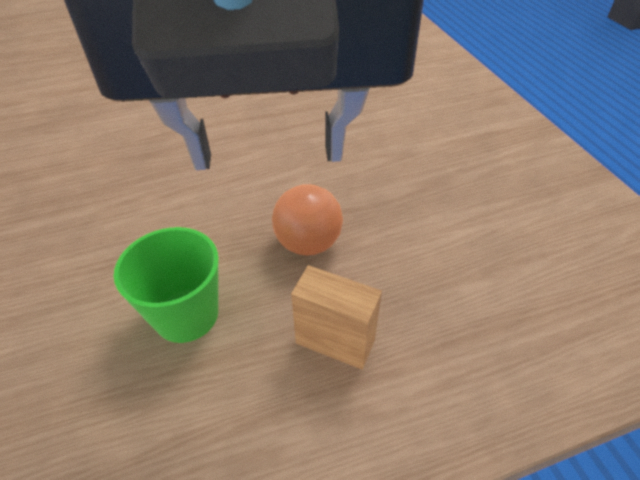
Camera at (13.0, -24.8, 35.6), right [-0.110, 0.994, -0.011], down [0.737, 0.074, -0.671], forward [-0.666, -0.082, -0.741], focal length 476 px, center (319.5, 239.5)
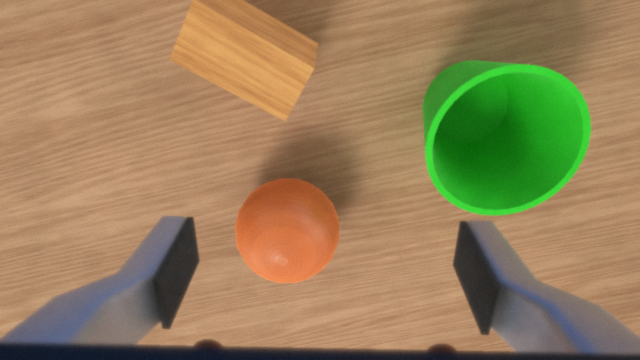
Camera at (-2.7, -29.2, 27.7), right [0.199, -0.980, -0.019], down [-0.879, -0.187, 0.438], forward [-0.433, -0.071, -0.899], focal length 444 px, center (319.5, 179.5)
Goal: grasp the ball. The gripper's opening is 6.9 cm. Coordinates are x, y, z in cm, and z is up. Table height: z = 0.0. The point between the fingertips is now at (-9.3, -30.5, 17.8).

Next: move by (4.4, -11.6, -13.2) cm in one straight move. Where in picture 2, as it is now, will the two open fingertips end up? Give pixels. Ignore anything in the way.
(499, 64) and (636, 65)

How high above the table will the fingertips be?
4.6 cm

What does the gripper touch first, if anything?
The cup

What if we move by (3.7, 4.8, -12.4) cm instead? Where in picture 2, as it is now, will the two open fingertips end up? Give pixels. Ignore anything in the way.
(172, 11) and (317, 12)

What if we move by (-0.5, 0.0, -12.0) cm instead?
(258, 117) and (392, 119)
